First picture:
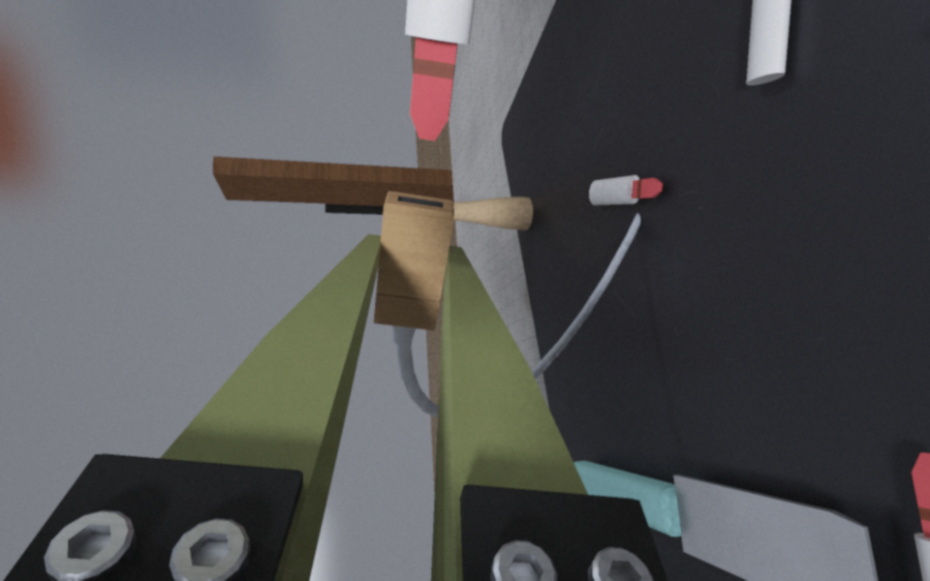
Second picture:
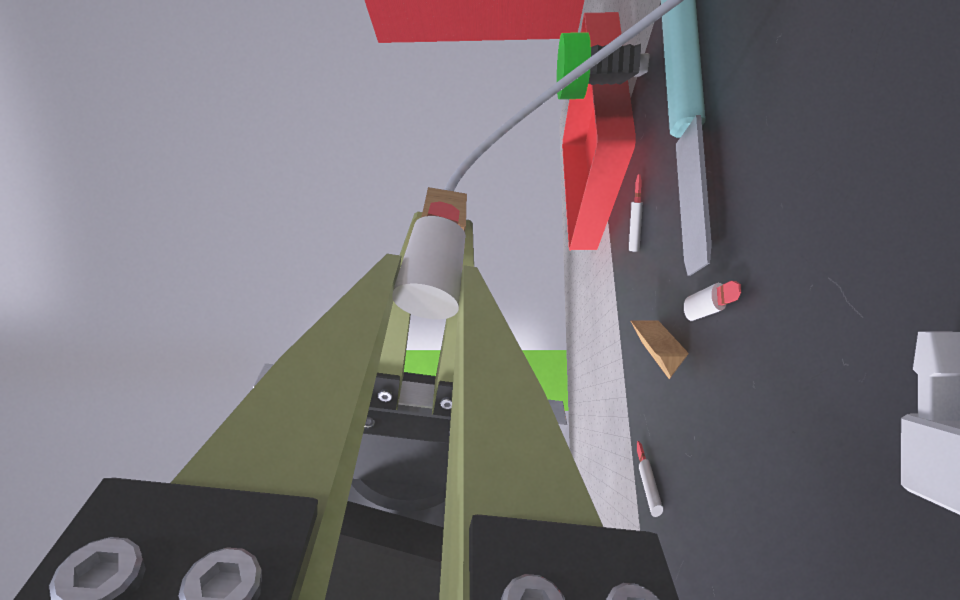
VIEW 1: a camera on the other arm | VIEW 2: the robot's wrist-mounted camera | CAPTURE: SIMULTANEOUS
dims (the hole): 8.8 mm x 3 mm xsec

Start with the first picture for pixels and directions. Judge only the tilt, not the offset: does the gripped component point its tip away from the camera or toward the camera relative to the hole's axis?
Toward

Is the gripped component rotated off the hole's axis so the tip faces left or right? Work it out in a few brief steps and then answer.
Tip at (427, 139)
20 mm back along its center line: (438, 30)
If it were straight, that would be at (441, 30)
The difference has a component of 3.2 px left
At about 5.4 px/mm, that's 3.2 / 5.4 = 0.6 mm
Its tail end leans asin(0.6 / 20) = 2° that way, so its tip points right
Final answer: Right

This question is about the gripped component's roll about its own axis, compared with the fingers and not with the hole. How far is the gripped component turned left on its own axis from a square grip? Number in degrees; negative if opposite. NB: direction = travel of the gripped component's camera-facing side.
6

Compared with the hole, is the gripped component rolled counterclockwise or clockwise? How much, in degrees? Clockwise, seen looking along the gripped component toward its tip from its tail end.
6 deg clockwise

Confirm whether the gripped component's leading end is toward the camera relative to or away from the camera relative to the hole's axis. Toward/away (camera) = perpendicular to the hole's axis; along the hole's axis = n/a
Away
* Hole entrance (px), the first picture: (420, 201)
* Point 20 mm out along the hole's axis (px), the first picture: (434, 92)
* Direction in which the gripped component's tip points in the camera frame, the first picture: [-0.14, 0.86, 0.48]
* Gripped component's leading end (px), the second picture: (445, 204)
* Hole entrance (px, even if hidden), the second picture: (441, 234)
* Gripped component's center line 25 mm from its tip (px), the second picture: (437, 242)
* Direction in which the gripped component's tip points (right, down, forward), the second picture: [0.01, -0.51, 0.86]
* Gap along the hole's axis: 8.9 mm
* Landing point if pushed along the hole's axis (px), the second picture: (447, 192)
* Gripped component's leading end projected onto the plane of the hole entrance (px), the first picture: (422, 180)

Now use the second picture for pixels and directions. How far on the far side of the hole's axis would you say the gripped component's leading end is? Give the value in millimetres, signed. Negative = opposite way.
-12.9

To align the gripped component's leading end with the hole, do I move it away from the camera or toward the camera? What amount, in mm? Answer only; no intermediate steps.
12.9 mm away
